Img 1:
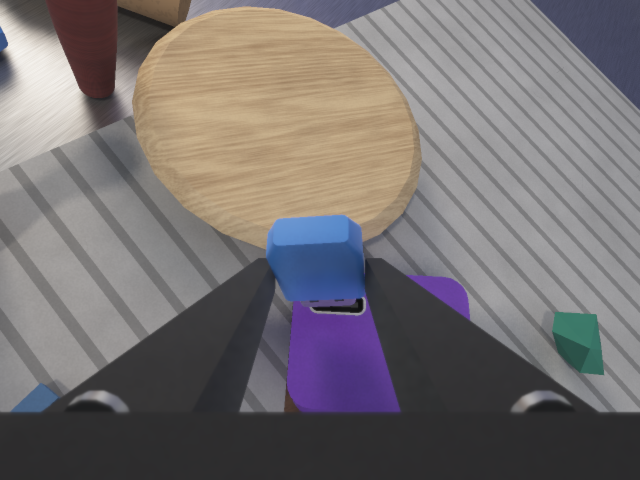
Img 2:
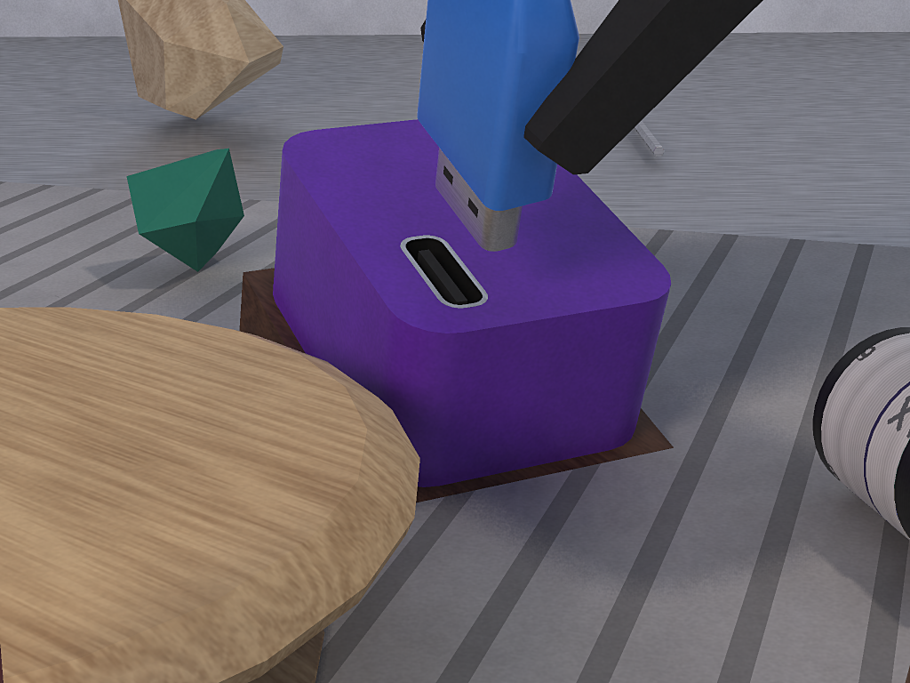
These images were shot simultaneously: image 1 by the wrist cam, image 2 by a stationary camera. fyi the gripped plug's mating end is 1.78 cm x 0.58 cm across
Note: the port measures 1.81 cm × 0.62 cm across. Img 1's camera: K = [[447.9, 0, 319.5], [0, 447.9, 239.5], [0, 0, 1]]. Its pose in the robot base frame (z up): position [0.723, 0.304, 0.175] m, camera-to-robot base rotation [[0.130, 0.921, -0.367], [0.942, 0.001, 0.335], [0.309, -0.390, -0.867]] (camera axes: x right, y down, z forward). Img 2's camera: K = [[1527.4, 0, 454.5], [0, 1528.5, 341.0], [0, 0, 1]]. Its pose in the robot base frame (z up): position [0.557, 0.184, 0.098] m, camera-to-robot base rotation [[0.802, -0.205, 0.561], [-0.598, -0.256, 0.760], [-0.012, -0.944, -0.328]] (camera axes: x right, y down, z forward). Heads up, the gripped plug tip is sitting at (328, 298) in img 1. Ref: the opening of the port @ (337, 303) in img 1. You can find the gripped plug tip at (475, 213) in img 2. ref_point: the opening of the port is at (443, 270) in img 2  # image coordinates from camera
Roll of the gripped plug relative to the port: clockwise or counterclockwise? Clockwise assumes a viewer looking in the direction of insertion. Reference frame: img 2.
Counterclockwise
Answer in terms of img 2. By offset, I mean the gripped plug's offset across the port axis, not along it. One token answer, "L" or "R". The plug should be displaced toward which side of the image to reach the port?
L
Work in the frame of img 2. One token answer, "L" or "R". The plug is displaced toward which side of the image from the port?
R
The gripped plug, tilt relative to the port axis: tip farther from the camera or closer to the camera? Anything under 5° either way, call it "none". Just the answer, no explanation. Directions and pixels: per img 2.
Farther
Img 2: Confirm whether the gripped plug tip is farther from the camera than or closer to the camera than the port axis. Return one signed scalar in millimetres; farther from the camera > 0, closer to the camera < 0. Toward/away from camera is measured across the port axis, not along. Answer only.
-1.9
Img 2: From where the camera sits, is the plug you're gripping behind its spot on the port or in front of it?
In front
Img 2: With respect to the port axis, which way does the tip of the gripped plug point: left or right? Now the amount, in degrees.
Right, 1°
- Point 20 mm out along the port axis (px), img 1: (339, 284)
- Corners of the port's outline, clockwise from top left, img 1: (312, 293), (363, 296), (363, 313), (310, 310)
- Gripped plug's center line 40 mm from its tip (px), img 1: (311, 233)
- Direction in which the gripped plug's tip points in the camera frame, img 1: [0.12, 0.51, 0.85]
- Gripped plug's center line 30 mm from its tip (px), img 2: (498, 36)
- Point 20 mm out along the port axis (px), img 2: (459, 153)
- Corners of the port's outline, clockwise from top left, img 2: (400, 241), (437, 236), (487, 301), (449, 307)
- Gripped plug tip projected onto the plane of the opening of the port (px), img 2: (464, 280)
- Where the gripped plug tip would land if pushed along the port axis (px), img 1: (327, 308)
